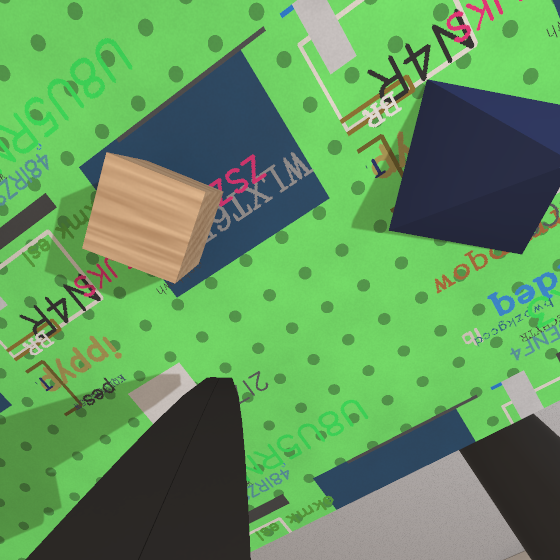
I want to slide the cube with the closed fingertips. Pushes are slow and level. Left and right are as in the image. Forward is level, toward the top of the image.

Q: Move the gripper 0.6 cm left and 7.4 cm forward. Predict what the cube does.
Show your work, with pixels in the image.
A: The push goes from (220, 381) to (191, 168).
In the image, it goes mostly up.
The center of mass is at (159, 217). Projected to the push's height, it's at (151, 218).
The push's line passes right of the center of mass.
Pushing up, right of the center of mass, turns it counterclockwise.
Answer: It slides, and turns counterclockwise by about 20° (seen from above).

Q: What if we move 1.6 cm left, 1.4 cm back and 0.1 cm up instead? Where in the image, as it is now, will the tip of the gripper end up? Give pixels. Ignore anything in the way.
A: (179, 416)

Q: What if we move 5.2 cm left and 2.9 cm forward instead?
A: (67, 304)
